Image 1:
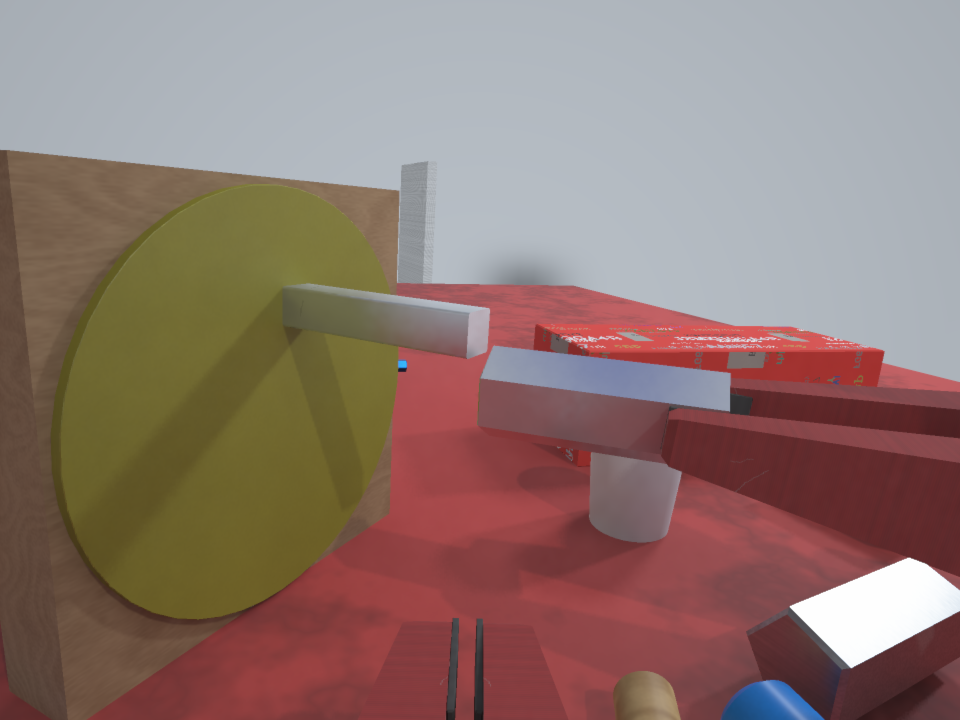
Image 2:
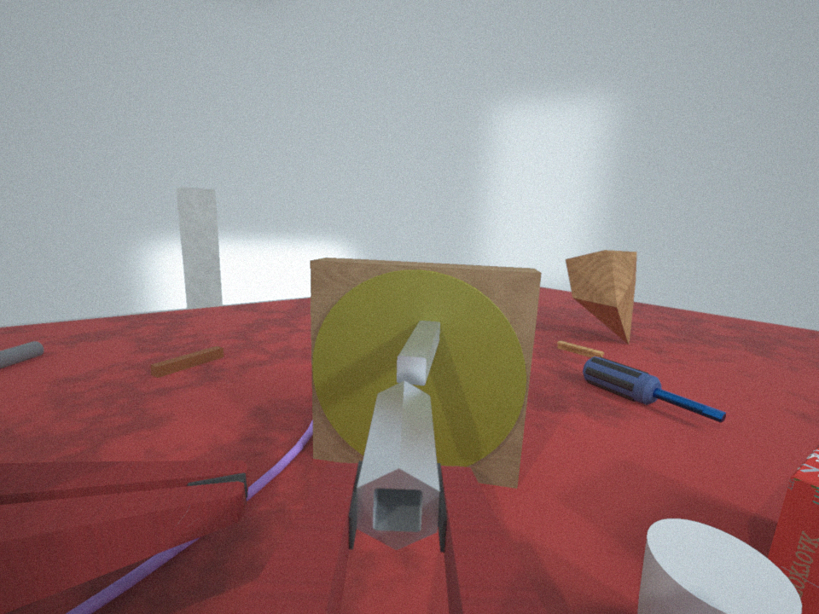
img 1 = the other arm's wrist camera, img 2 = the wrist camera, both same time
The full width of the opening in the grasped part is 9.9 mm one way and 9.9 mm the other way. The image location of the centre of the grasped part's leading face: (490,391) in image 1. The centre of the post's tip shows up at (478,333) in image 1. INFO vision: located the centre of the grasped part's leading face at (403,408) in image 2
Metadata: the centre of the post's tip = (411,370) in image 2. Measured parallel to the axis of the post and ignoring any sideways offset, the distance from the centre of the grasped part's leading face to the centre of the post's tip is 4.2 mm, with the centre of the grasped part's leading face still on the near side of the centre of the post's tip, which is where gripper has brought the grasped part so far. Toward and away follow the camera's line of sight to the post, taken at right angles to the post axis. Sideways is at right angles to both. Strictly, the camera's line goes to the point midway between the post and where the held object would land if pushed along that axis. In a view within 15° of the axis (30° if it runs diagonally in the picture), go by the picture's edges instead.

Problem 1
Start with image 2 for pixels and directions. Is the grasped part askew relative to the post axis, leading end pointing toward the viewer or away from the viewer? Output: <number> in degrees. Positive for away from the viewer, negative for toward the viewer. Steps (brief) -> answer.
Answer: Leading end at (403,408)
30 mm back along its center line: (400,465)
If it were straight, that would be at (380,464)
The difference has a component of 6.6 px toward the viewer
At about 3.54 px/mm, that's 6.6 / 3.54 = 1.9 mm
Its back end leans asin(1.9 / 30) = 4° that way, so its leading end points away from the viewer
So: 4
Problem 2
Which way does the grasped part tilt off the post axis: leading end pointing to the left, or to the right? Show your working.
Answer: Leading end at (403,408)
30 mm back along its center line: (400,465)
If it were straight, that would be at (380,464)
The difference has a component of 18.2 px to the right
At about 4.13 px/mm, that's 18.2 / 4.13 = 4.4 mm
Its back end leans asin(4.4 / 30) = 8° that way, so its leading end points to the left
So: Left
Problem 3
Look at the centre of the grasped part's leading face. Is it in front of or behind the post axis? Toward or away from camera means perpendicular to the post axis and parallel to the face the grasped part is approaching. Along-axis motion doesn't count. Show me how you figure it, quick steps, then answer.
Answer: Image 2: leading end at (403,408), post at (411,370)
Image 1: leading end at (490,391), post at (478,333)
Let g be the gap along the axis, d the offset away from image 2's camera, and s the offset to the right in image 2
s ≈ 2.4 mm
In image 2 it looks 11.9 mm out along the axis: 0.39 g + 0.92 d - 0.02 s = 11.9
In image 1 it looks 4.2 mm out along the axis: 0.9 g - 0.05 d + 0.43 s = 4.2
Solving: g = 4.1 mm, d = 11.2 mm
So: Behind
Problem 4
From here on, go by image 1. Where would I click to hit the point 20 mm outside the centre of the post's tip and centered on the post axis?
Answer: (570,347)
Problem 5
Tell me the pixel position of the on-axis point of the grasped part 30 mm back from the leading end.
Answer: (639,411)
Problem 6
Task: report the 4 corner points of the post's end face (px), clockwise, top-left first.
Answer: (469,312), (490,307), (487,351), (466,359)
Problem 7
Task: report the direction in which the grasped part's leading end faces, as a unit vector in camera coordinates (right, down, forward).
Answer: [-0.95, -0.12, 0.29]
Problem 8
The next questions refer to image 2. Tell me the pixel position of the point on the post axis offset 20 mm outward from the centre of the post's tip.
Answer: (399,397)
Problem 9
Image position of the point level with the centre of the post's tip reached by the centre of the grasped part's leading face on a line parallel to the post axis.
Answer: (405,402)
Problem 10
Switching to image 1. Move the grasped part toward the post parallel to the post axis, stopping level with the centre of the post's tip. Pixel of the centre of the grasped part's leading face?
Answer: (472,387)
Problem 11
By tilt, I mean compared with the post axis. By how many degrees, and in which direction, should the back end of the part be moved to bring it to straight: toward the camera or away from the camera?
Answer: 9°, toward the camera
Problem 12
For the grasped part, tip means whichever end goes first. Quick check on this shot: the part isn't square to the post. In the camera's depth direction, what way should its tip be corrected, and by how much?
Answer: Away from the camera, 9°
